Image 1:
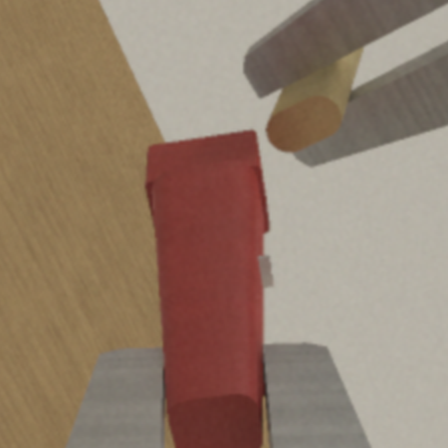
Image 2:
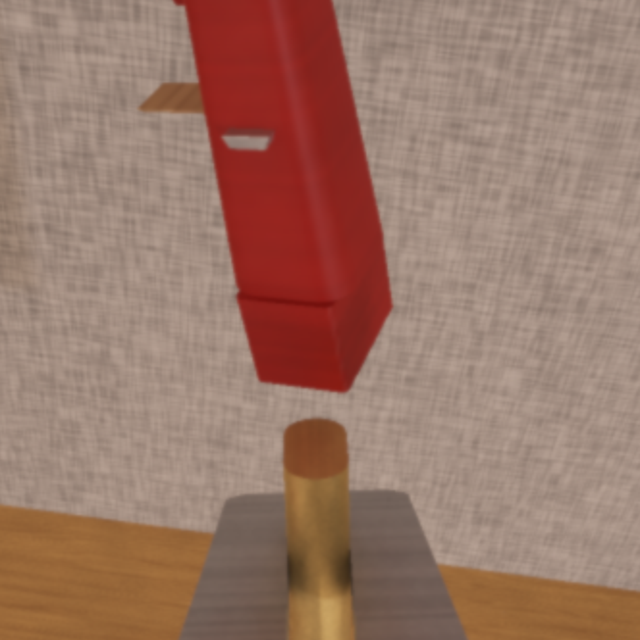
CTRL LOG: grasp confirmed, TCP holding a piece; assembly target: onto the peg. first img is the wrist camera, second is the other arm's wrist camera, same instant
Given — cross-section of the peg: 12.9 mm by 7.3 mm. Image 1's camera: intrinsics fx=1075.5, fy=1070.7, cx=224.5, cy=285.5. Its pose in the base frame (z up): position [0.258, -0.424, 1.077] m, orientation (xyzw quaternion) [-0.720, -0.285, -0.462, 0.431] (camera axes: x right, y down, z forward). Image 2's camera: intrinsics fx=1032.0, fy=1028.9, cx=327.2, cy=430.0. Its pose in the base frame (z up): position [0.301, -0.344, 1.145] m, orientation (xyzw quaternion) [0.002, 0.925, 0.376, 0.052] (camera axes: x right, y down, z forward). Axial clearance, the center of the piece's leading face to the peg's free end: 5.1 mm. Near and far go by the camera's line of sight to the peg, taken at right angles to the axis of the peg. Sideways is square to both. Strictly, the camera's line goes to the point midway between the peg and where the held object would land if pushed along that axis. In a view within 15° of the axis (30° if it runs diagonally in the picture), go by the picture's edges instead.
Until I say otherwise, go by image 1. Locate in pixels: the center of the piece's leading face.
(207, 169)

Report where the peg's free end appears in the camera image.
(303, 124)

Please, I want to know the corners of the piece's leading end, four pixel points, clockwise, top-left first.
(146, 144), (256, 127), (266, 193), (160, 208)

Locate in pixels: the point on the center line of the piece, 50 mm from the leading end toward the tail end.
(213, 360)

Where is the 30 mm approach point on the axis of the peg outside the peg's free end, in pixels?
(269, 215)

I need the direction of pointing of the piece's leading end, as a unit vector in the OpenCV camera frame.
[-0.03, -0.56, 0.83]

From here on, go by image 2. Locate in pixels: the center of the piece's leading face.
(327, 343)

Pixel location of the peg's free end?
(315, 447)

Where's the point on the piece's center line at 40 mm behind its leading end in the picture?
(263, 23)

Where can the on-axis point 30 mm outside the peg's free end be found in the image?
(307, 187)

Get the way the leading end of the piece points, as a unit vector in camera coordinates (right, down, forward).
[0.16, 0.72, 0.67]

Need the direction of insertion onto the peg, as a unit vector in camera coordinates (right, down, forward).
[0.02, 0.85, 0.52]

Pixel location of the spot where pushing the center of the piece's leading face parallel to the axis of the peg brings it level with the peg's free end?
(328, 379)

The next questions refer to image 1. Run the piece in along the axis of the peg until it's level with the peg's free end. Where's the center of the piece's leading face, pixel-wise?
(214, 155)

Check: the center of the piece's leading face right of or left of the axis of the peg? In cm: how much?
Left, 1.10 cm

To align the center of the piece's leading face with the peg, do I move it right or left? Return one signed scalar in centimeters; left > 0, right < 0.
-1.10

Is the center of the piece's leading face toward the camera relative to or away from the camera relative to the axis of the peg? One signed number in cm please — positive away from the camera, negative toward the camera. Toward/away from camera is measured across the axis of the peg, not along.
1.16

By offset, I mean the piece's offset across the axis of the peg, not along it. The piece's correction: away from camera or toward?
Toward the camera.

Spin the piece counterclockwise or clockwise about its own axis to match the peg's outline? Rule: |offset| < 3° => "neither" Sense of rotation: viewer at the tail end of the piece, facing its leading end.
Counterclockwise

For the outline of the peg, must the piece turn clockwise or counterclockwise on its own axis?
Counterclockwise

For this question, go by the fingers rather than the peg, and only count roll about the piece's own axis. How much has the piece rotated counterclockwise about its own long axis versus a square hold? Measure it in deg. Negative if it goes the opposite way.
8

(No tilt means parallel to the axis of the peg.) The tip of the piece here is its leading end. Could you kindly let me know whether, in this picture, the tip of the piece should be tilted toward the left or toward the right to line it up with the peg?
The tip should be tilted toward the right.

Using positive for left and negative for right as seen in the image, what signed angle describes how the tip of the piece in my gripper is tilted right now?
13°

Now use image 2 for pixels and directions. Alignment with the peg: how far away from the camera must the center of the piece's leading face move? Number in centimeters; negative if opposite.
-1.59

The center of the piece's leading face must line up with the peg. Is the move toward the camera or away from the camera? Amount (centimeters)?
Toward, 1.59 cm
